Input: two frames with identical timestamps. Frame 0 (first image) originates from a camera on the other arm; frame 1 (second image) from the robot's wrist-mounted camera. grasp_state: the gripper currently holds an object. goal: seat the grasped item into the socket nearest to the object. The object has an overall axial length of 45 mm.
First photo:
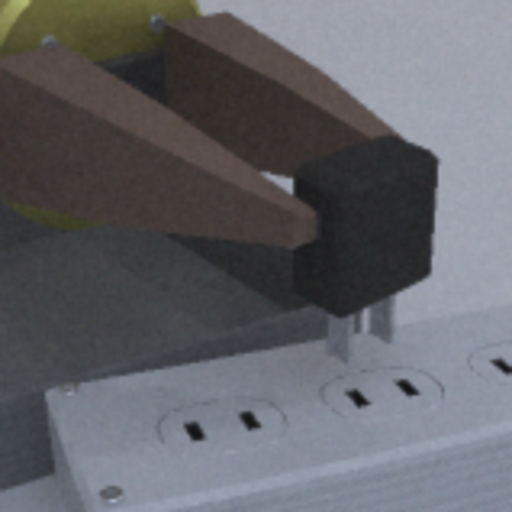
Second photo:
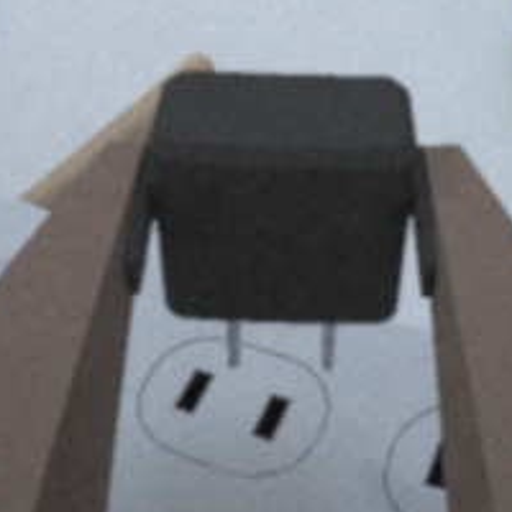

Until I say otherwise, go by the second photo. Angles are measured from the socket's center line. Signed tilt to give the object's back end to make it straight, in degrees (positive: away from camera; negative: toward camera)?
-5°
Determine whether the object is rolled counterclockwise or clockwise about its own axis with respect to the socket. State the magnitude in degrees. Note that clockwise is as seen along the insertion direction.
Counterclockwise, 21°
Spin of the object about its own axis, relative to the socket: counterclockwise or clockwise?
Counterclockwise
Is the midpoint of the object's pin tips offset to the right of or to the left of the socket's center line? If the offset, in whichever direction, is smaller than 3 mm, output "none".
Right
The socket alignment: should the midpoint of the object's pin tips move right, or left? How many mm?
Left, 8.0 mm
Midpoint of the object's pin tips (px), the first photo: (360, 348)
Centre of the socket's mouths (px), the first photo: (382, 392)
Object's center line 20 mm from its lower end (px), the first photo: (363, 268)
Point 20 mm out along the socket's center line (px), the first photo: (384, 314)
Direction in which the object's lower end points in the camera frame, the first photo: [-0.04, 0.89, 0.46]
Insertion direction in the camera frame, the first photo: [-0.02, 0.93, 0.37]
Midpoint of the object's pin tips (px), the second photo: (281, 353)
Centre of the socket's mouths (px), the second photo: (232, 404)
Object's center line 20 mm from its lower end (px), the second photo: (282, 261)
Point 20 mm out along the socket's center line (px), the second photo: (218, 336)
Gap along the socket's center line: 14.5 mm
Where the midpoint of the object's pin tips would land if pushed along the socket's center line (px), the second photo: (286, 401)
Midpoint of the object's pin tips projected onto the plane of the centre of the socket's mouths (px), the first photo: (359, 405)
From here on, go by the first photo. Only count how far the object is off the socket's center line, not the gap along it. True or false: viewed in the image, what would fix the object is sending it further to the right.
True
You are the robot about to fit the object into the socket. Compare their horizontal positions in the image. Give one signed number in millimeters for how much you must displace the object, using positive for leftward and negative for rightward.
-5.2 mm
